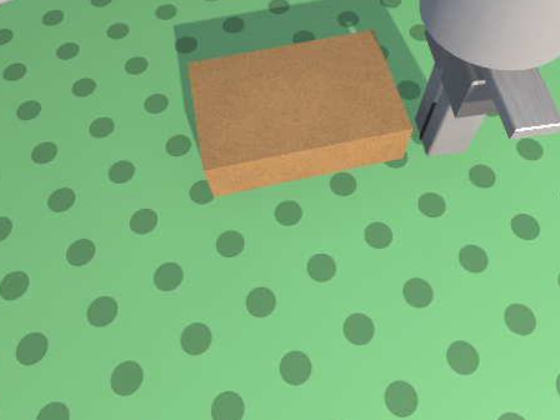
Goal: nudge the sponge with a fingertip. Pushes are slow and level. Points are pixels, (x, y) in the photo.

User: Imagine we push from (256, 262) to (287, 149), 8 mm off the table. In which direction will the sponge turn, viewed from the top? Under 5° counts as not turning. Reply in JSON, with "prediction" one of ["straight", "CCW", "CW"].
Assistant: {"prediction": "straight"}
